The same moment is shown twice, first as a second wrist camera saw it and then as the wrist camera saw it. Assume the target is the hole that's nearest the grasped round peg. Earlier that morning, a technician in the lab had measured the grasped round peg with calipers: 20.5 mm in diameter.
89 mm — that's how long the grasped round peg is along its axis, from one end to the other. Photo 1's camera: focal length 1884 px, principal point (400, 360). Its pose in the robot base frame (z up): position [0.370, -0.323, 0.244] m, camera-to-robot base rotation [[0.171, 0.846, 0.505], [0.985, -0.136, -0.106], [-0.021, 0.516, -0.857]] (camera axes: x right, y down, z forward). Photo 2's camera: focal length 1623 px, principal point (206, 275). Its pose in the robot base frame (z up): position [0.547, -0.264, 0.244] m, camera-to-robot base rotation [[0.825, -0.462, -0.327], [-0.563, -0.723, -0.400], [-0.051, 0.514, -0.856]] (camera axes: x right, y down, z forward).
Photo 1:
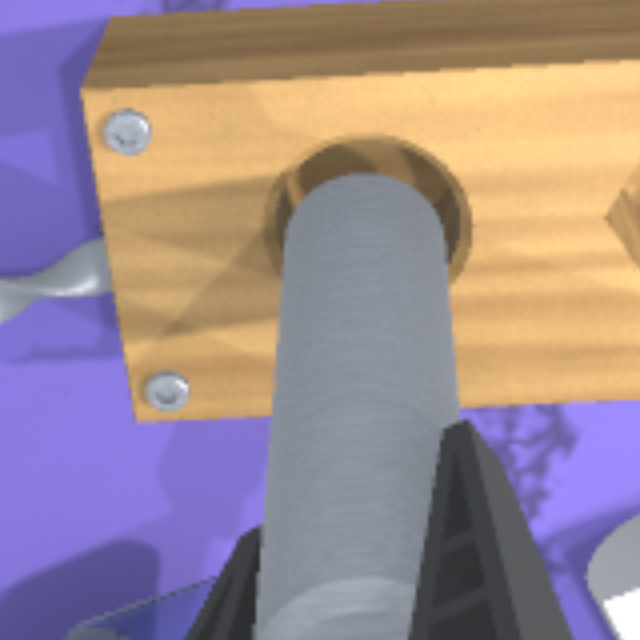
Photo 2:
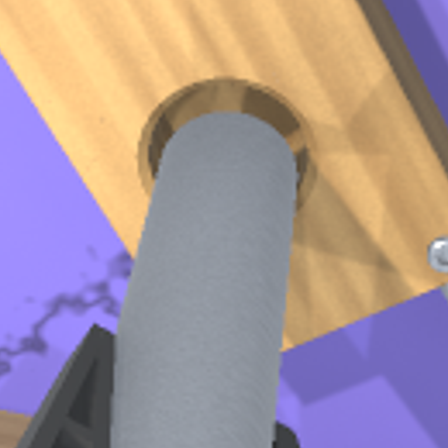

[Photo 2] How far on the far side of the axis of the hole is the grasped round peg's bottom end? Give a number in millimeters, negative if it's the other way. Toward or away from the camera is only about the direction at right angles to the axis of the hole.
0.1
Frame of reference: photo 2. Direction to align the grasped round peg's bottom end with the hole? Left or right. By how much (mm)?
0.4 mm left
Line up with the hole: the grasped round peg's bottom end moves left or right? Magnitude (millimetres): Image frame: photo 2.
0.4 mm left
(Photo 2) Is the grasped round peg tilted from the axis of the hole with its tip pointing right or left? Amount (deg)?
2° right
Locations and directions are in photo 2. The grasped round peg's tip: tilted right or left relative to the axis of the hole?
right
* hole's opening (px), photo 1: (367, 230)
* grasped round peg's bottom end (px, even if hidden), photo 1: (364, 239)
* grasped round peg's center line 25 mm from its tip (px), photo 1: (365, 333)
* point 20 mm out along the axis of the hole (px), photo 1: (361, 305)
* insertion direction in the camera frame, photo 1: [0.02, -0.52, 0.86]
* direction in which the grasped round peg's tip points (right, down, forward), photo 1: [-0.02, -0.50, 0.87]
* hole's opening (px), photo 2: (227, 161)
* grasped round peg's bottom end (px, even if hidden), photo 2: (229, 169)
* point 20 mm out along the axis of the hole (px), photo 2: (221, 226)
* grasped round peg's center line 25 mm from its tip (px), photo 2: (215, 248)
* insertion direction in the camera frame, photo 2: [0.05, -0.51, 0.86]
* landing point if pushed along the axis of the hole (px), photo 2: (229, 162)
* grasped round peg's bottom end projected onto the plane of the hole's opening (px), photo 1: (365, 231)
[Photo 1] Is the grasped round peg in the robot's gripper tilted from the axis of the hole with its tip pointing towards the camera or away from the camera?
away
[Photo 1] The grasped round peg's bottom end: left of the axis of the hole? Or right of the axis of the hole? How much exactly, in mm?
0.3 mm left
